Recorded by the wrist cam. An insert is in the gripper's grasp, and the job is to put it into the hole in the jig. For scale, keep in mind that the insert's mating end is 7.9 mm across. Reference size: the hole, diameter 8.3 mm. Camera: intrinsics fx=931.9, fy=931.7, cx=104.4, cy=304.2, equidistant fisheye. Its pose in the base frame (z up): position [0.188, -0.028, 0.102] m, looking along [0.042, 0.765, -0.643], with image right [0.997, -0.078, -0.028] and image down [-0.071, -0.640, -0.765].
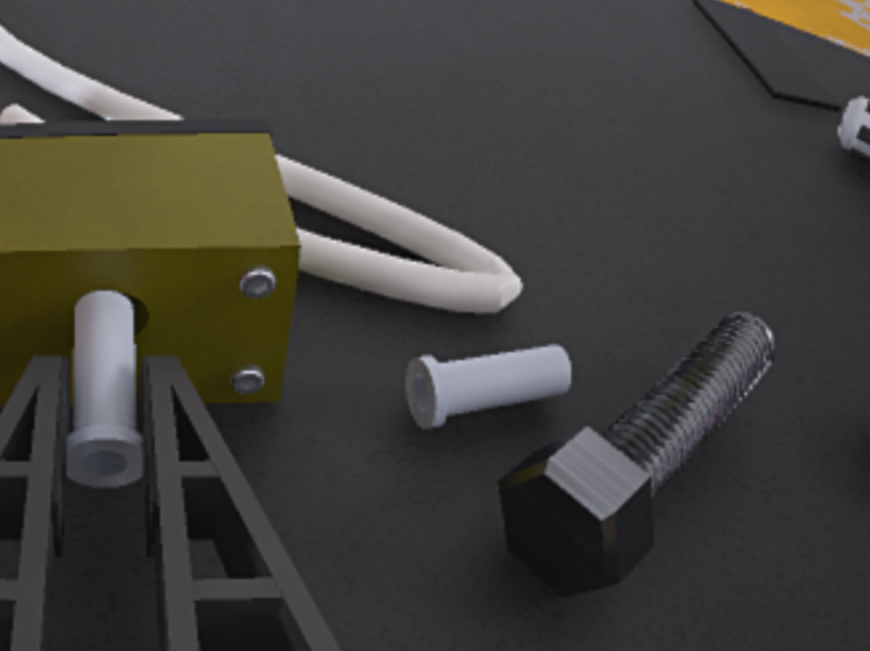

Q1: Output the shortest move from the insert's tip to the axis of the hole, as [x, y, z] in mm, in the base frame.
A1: [2.0, -0.2, -1.7]
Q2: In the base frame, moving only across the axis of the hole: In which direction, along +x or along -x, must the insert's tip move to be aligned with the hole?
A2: +x
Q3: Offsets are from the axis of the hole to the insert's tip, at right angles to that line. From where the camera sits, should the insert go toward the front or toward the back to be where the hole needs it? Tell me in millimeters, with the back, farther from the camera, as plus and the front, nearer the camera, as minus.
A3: +2 mm
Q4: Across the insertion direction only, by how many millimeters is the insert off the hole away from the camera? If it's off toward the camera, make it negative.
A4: -2 mm
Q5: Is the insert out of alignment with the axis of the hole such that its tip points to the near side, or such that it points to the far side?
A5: Near side
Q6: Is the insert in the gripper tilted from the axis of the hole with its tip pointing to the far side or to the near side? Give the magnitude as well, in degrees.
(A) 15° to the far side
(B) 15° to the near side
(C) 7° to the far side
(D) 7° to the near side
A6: D
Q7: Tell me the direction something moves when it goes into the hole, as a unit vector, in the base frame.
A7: [0.08, 1.00, 0.00]
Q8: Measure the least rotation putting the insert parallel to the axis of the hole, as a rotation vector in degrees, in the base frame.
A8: [-7, 1, 0]
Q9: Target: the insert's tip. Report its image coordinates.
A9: (103, 310)
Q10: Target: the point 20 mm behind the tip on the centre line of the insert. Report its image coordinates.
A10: (104, 431)
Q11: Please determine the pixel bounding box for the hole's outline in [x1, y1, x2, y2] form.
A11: [89, 293, 148, 339]
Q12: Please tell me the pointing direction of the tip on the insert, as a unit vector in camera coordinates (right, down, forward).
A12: [-0.01, -0.73, 0.68]
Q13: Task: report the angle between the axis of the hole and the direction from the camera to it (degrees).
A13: 41°
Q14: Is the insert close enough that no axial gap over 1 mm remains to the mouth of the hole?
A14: Yes
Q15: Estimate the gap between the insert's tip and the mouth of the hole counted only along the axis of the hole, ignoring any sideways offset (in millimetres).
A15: 1 mm
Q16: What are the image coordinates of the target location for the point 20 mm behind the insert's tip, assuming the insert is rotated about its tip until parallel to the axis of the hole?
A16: (103, 418)
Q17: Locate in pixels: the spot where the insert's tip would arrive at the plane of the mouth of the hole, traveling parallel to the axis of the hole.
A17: (103, 307)
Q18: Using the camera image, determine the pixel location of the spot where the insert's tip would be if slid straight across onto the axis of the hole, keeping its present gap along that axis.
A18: (119, 319)
